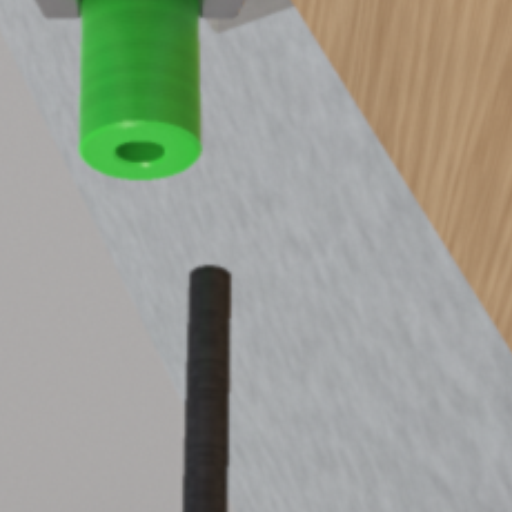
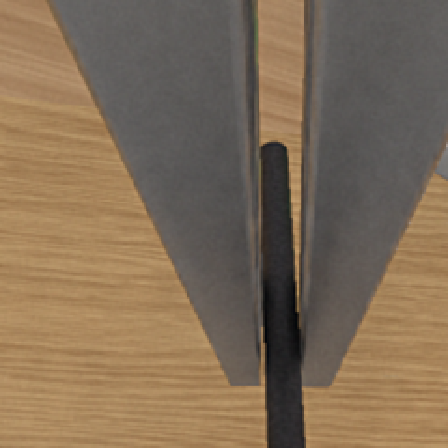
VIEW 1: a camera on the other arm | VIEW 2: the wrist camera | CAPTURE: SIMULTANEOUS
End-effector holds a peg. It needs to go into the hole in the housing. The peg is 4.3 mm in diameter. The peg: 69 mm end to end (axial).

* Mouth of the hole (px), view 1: [140, 154]
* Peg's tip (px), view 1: [210, 273]
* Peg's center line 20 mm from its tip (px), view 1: [205, 469]
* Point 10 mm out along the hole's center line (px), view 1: [140, 252]
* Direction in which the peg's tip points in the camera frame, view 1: [0.04, -0.82, 0.57]
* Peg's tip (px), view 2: [273, 153]
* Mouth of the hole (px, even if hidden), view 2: [402, 136]
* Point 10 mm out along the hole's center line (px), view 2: [406, 174]
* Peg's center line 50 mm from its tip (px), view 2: [283, 378]
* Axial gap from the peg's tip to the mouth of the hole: 4.5 mm
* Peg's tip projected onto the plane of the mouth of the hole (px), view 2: [273, 136]
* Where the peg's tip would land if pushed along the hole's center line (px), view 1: [209, 231]
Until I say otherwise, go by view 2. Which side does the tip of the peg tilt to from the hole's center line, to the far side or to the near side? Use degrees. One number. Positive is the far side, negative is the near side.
2
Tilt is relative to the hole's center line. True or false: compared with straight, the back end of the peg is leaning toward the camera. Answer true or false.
true
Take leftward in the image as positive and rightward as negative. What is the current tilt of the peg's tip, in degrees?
2°
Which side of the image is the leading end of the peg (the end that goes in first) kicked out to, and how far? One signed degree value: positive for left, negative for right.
2°
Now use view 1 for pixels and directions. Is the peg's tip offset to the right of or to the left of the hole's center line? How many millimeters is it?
Right, 6.6 mm
